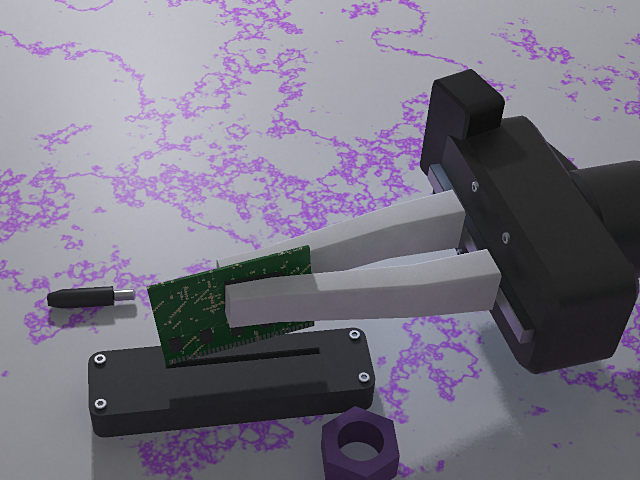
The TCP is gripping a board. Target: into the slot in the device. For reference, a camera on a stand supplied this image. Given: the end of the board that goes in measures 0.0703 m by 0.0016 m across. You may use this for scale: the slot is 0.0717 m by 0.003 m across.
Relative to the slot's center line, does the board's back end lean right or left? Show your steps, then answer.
Bottom at (240, 344)
50 mm back along its center line: (230, 276)
If it were straight, that would be at (239, 271)
The difference has a component of 8.6 px left
At about 2.36 px/mm, that's 8.6 / 2.36 = 3.6 mm
Its back end leans asin(3.6 / 50) = 4° that way, so its bottom points right
=> Left
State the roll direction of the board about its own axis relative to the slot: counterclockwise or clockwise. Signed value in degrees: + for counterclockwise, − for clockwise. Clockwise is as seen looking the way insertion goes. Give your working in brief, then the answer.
Across its bottom, its midline runs from (169, 364) to (311, 325)
Matched to the slot, that would run from (167, 355) to (313, 334)
So it's rolled about 9° counterclockwise
=> 9
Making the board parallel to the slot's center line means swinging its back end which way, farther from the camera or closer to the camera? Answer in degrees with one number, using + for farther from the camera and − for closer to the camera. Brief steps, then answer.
If it were straight, the board would be seen about 38° from end-on
It's seen about 36° from end-on
Its back end leans 38 - 36 = 2° closer to the camera, so its bottom points farther from the camera
=> 2
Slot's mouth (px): (243, 357)
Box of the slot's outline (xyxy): [166, 348, 319, 368]
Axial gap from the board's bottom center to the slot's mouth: 11.5 mm
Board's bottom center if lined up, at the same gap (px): (242, 342)
